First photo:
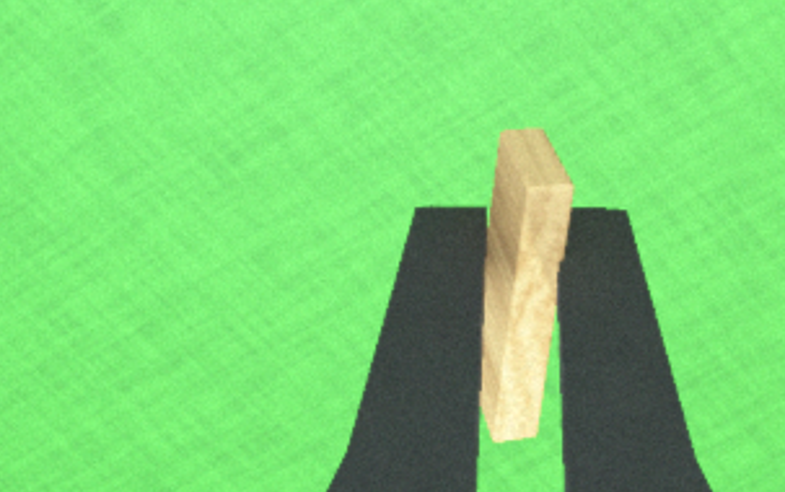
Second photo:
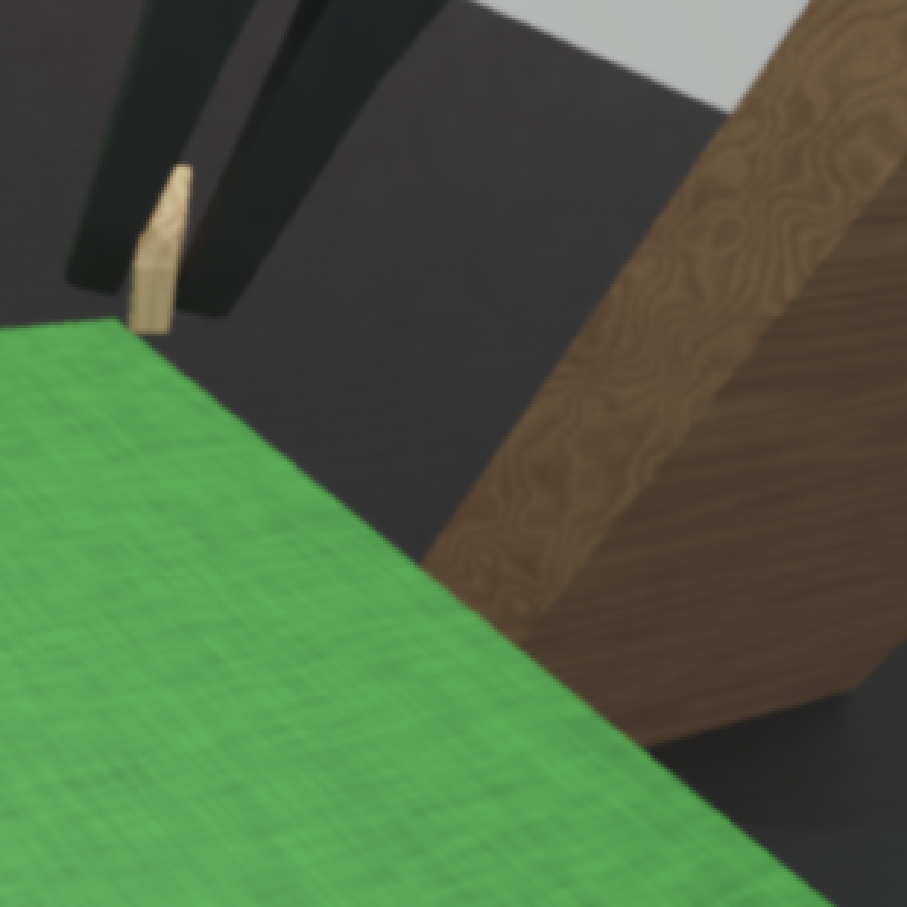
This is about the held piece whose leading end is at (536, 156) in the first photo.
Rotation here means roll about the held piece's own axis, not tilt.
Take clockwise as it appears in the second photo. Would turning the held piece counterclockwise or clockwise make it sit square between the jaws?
clockwise
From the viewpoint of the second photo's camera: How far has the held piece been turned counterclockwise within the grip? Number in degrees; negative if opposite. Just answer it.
17
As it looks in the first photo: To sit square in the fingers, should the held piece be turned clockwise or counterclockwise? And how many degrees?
clockwise, 17 deg
